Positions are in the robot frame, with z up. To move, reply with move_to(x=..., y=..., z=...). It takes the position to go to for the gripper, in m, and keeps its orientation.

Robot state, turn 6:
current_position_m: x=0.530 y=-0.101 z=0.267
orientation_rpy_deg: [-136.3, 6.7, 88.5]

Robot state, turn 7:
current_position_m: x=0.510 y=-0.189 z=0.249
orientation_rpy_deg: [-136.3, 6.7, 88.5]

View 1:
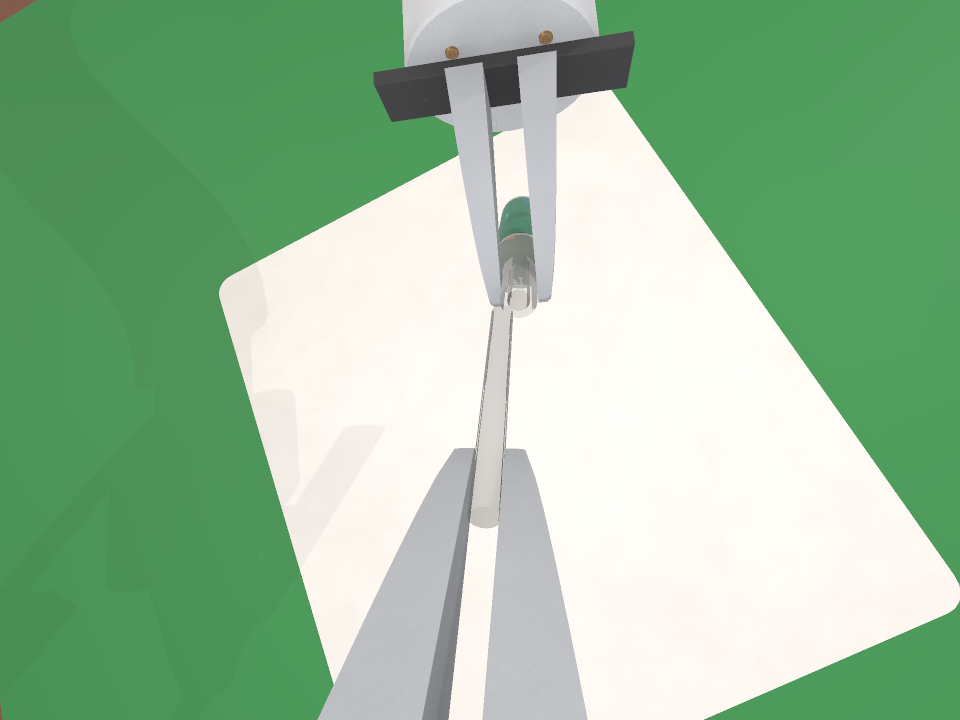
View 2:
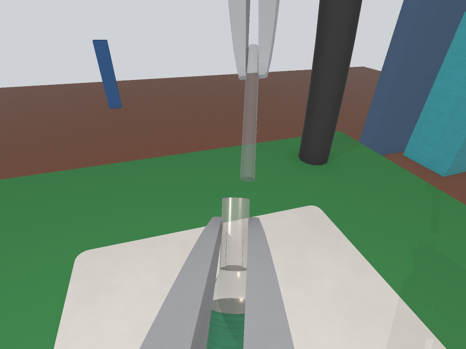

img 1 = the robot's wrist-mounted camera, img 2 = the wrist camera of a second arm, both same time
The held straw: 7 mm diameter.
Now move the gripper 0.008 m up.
move_to(x=0.510, y=-0.189, z=0.257)
